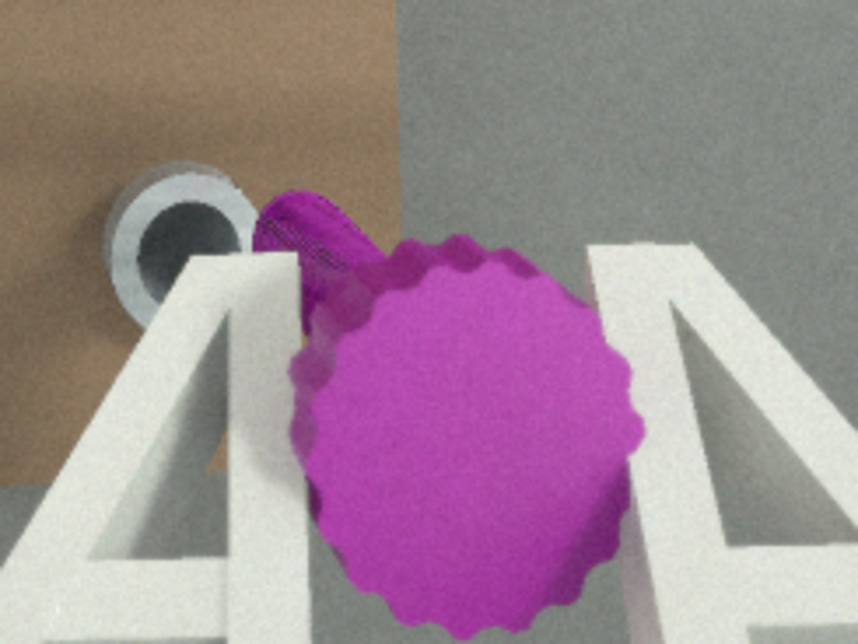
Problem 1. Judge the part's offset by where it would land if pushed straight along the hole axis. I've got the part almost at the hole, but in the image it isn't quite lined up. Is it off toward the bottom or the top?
top

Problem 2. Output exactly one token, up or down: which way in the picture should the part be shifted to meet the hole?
down

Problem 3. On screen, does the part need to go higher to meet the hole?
No

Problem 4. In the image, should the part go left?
Yes

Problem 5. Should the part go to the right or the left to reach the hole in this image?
The left

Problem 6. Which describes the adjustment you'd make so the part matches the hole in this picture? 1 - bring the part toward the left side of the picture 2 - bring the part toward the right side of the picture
1
